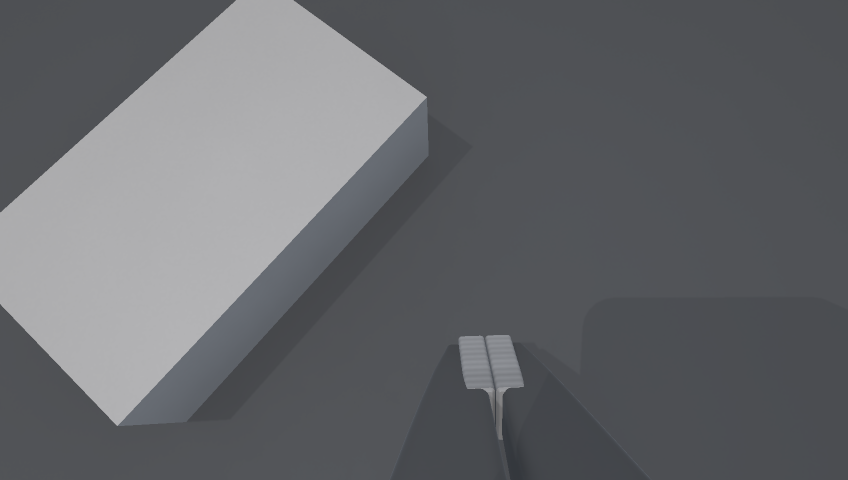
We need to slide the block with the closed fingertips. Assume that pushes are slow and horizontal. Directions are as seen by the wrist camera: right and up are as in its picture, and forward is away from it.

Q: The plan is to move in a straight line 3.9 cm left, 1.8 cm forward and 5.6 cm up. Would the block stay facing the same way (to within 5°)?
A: No
